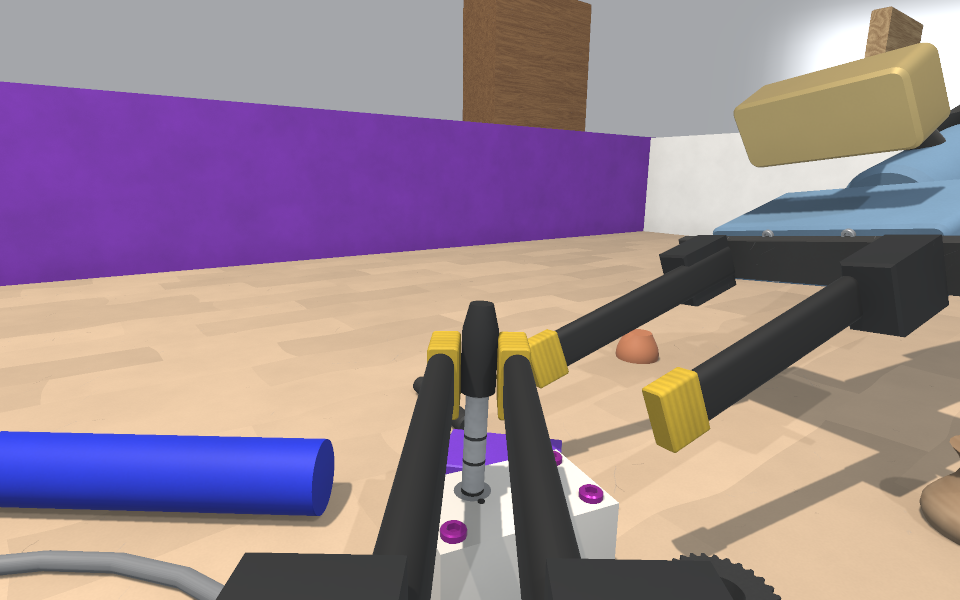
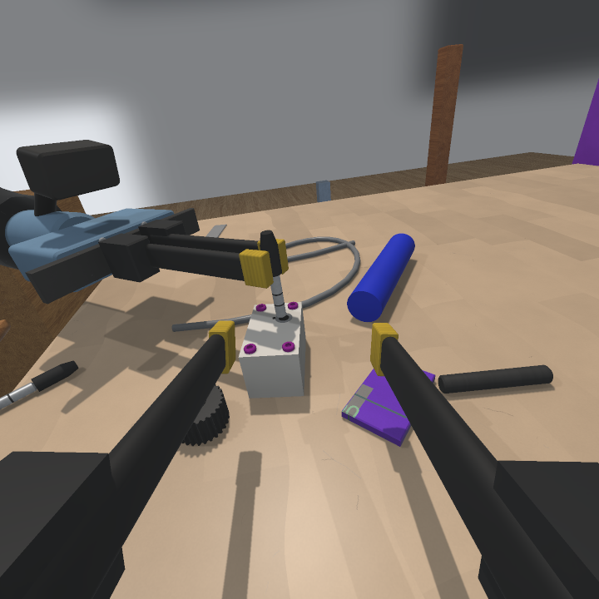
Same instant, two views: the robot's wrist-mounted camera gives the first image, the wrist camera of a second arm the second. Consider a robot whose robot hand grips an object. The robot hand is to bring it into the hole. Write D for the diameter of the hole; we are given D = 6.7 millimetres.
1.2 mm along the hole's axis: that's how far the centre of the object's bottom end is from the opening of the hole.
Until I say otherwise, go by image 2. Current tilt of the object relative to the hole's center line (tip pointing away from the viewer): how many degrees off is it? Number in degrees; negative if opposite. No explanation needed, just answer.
2
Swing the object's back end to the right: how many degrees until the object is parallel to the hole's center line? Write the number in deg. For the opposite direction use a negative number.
1
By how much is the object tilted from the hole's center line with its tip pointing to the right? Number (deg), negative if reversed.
1
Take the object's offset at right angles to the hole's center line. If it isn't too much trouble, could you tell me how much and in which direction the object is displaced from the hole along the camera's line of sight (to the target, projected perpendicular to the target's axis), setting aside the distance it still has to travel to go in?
0.8 mm away from the camera
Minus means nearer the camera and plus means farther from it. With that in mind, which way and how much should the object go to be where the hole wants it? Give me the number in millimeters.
-0.8 mm
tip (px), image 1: [472, 489]
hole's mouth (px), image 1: [472, 490]
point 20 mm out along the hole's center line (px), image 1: [473, 425]
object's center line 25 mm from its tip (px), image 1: [476, 407]
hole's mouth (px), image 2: [283, 317]
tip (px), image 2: [281, 315]
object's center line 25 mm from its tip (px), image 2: [275, 280]
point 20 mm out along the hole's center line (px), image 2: [279, 289]
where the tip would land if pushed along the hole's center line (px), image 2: [281, 317]
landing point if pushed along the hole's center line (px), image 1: [472, 493]
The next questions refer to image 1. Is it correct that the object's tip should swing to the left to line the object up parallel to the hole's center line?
no
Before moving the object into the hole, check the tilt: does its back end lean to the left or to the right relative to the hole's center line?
right
